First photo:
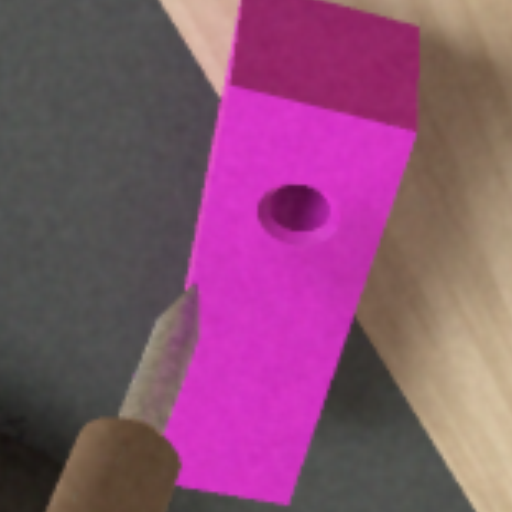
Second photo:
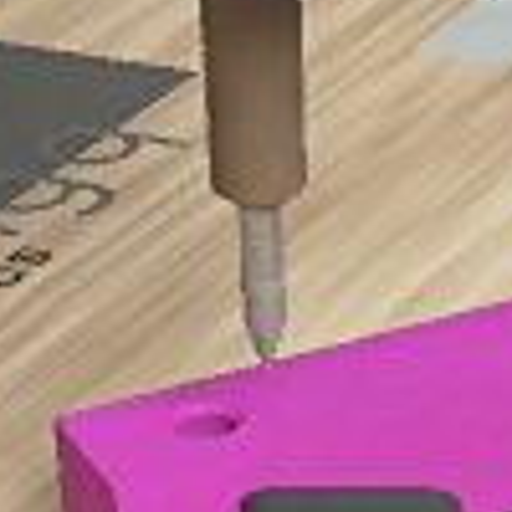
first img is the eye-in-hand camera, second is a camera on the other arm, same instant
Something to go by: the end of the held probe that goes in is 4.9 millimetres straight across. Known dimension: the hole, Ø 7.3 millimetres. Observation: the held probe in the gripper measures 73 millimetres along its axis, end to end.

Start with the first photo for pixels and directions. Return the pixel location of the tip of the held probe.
[195, 285]
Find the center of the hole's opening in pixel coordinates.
[298, 215]
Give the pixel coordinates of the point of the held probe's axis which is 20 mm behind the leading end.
[146, 412]
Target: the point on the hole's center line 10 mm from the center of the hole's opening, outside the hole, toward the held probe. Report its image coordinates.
[292, 278]
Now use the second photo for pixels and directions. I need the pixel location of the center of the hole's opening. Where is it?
[205, 419]
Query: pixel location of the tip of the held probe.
[267, 369]
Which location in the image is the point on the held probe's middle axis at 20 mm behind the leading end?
[260, 224]
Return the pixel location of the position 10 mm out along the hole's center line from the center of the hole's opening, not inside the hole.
[199, 344]
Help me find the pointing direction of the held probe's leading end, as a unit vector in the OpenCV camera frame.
[0.00, 0.79, 0.61]
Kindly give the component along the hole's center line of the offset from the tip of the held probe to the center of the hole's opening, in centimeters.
1.01
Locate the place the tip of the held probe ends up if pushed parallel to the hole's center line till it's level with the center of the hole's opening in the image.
[272, 446]
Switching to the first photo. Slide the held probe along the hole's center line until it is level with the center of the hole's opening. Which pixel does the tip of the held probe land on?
[204, 221]
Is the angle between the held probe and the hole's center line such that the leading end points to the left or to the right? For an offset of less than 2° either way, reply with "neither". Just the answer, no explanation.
right
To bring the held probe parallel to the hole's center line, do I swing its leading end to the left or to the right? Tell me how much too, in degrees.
9° left
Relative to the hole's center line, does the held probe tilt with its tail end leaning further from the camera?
no
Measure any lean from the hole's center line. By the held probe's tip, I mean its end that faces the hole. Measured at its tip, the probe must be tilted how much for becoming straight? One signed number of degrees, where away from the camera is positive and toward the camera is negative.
-4°
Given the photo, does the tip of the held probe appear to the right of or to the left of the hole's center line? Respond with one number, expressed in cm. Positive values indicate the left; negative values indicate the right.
1.06
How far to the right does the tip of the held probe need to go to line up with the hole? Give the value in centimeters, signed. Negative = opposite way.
1.06
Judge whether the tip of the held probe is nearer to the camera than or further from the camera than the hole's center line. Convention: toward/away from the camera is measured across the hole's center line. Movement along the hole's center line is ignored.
further
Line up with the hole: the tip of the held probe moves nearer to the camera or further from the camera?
nearer
